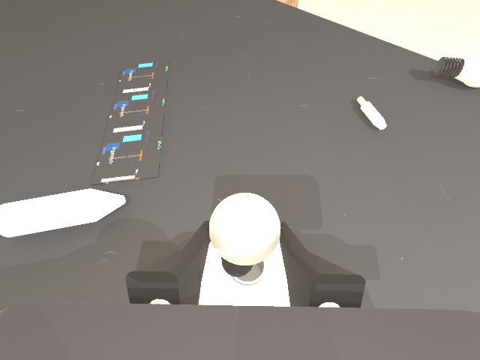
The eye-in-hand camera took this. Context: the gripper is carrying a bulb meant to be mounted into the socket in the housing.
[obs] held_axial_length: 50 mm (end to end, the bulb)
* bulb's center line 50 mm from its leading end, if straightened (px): [239, 211]
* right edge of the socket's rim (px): [263, 266]
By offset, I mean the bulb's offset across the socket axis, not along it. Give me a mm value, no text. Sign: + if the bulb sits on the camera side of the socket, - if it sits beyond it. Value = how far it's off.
1.4
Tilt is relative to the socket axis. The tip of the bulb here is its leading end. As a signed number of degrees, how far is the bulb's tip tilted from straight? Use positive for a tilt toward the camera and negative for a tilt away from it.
+2°
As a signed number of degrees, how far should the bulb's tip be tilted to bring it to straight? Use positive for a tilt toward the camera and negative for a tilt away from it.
-2°
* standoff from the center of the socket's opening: 6.5 mm
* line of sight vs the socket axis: 20 degrees
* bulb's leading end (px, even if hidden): [237, 261]
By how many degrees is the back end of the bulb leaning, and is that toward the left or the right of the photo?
4°, toward the right.
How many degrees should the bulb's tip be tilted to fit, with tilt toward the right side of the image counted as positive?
4°
